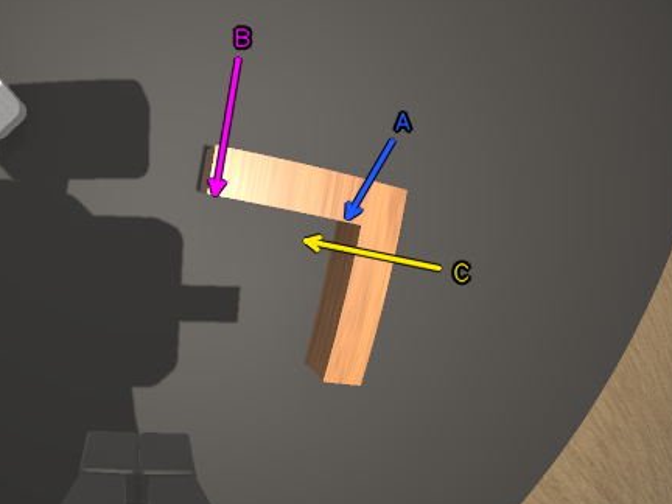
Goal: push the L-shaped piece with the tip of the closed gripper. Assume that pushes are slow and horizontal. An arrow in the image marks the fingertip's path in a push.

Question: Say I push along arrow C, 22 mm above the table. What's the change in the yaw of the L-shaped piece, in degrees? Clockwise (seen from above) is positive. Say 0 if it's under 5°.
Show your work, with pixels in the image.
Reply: The push goes from (439, 268) to (306, 240).
In the image, it goes mostly left.
The center of mass is at (326, 241). Projected to the push's height, it's at (331, 243).
The push's line passes through the center of mass.
Pushing left, through the center of mass, slides it with almost no turn.
Answer: 0
